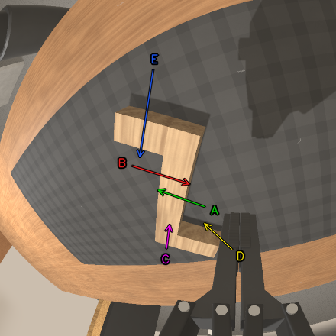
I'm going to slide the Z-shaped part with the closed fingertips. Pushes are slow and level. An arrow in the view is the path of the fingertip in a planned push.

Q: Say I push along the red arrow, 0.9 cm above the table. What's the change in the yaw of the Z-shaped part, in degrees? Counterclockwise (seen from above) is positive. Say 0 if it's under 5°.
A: -17
